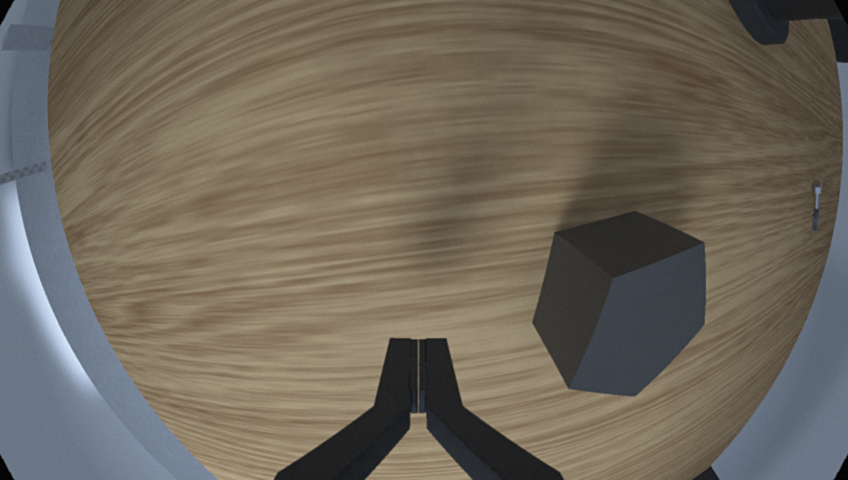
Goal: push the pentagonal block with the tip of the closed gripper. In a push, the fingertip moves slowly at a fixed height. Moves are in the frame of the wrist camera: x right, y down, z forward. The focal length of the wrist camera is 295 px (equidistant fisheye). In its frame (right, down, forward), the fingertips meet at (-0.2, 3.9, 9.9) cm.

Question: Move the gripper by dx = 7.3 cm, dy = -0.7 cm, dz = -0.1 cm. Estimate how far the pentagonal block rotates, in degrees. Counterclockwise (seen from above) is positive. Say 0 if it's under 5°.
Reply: 9

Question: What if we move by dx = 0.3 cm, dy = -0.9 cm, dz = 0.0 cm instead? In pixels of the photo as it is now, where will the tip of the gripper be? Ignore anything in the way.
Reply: (427, 327)
